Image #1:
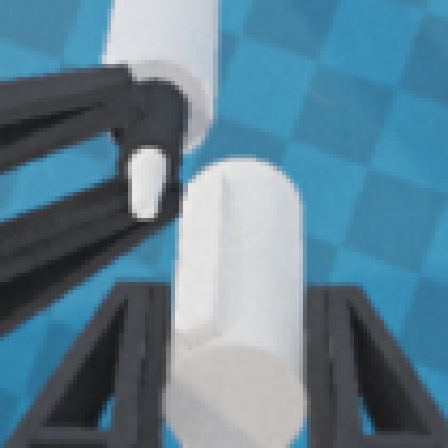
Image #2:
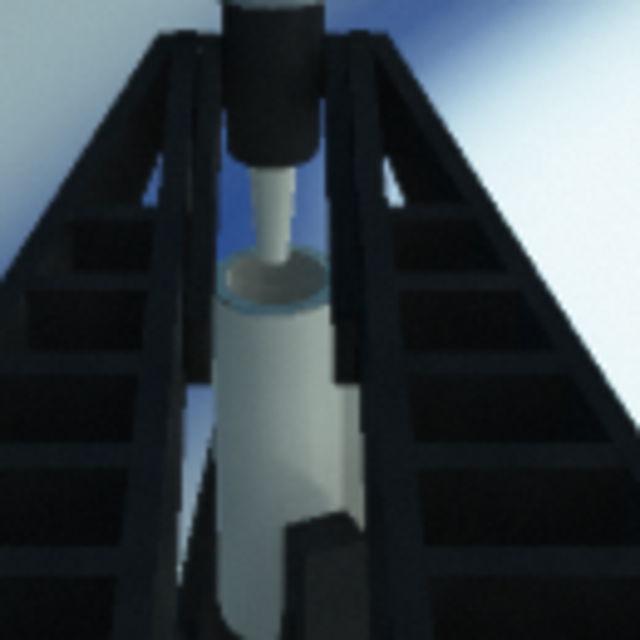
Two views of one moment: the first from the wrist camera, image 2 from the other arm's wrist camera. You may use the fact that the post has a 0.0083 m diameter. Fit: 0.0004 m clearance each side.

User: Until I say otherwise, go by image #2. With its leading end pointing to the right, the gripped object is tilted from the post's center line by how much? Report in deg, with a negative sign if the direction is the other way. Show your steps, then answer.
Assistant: Leading end at (276, 277)
30 mm back along its center line: (282, 552)
If it were straight, that would be at (276, 551)
The difference has a component of 5.9 px to the right
At about 10.68 px/mm, that's 5.9 / 10.68 = 0.6 mm
Its tail end leans asin(0.6 / 30) = 1° that way, so its leading end points to the left
Answer: -1

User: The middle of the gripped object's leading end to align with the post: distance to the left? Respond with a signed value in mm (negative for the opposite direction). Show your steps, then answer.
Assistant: Leading end at (276, 277), post at (272, 256)
Gap along the axis ≈ 9.4 mm
Pushed straight on, it lands at (276, 184)
Its miss has a component of 4.2 px to the right
Scale that way ≈ 11.88 px/mm
Offset = 4.2 / 11.88 = 0.4 mm
Answer: 0.4

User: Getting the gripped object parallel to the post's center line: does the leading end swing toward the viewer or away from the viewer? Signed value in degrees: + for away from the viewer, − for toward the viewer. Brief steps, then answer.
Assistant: Leading end at (276, 277)
30 mm back along its center line: (282, 552)
If it were straight, that would be at (276, 551)
The difference has a component of 1.2 px toward the viewer
At about 7.17 px/mm, that's 1.2 / 7.17 = 0.2 mm
Its tail end leans asin(0.2 / 30) = 0° that way
Answer: 0

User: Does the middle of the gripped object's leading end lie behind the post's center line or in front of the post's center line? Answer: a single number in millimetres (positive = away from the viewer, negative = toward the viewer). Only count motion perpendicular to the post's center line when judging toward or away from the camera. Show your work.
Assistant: Image #2: leading end at (276, 277), post at (272, 256)
Image #1: leading end at (242, 211), post at (144, 207)
Let g be the gap along the axis, d the offset away from image #2's camera, and s the offset to the right in image #2
s ≈ 0.4 mm
In image #2 it looks 1.8 mm out along the axis: 0.85 g - 0.53 d = 1.8
In image #1 it looks 9.9 mm across the axis (right is positive): 0.88 d - 0.48 s = 9.9
Solving: g = 9.3 mm, d = 11.5 mm
Answer: 11.5
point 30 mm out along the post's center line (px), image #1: (127, 358)
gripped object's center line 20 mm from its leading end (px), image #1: (238, 310)
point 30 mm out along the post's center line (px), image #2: (272, 552)
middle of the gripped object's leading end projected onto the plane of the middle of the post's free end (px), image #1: (242, 169)

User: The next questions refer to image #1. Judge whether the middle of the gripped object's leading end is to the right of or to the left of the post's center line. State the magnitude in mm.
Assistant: 10.2 mm right

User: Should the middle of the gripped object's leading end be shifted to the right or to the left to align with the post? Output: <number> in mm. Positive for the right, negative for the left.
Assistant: -10.2
